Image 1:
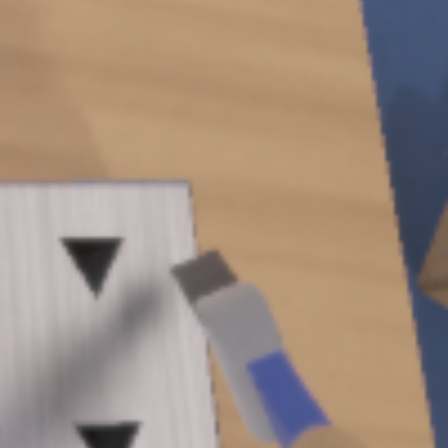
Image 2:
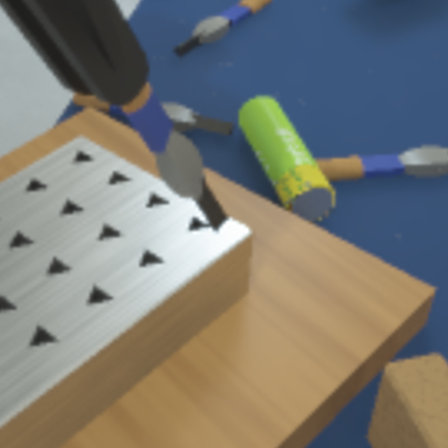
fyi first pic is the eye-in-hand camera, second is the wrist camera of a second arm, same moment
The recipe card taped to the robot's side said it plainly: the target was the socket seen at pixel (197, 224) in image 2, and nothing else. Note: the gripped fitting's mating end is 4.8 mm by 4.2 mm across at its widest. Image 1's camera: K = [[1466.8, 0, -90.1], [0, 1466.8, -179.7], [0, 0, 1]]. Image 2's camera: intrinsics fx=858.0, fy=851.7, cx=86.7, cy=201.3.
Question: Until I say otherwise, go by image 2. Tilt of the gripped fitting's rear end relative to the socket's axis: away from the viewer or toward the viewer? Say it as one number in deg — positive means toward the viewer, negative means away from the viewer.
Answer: 12
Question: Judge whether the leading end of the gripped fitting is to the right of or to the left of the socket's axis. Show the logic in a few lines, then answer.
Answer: Leading end at (218, 224), socket at (197, 224)
Gap along the axis ≈ 6.1 mm
Pushed straight in, it lands at (217, 244)
Its miss has a component of 21.0 px to the right
Scale that way ≈ 4.25 px/mm
Offset = 21.0 / 4.25 = 4.9 mm
Final answer: right
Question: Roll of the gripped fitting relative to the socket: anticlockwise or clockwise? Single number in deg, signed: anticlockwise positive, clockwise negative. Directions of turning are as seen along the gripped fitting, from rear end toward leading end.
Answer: 23
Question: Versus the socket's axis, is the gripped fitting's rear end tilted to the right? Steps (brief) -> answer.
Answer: Leading end at (218, 224)
30 mm back along its center line: (165, 142)
If it were straight, that would be at (224, 116)
The difference has a component of 57.6 px to the left
At about 4.87 px/mm, that's 57.6 / 4.87 = 11.8 mm
Its rear end leans asin(11.8 / 30) = 23° that way, so its leading end points to the right
Final answer: no
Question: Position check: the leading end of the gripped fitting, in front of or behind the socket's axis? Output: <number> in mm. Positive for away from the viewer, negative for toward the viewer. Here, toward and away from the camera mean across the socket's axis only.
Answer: -6.6
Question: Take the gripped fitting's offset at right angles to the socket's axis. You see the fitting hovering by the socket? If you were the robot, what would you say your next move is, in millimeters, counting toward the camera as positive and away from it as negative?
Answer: -6.6 mm
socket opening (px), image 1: (93, 258)
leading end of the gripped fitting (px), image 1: (197, 271)
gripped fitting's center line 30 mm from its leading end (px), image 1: (278, 398)
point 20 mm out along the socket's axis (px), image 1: (164, 226)
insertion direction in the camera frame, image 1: [-0.18, 0.40, 0.90]
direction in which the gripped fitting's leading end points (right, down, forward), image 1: [0.00, 0.00, 1.00]
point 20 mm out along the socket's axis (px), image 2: (199, 158)
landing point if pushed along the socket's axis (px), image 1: (174, 279)
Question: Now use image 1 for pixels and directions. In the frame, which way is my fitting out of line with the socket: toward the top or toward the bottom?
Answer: bottom
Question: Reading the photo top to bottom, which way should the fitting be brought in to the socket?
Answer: Toward the top
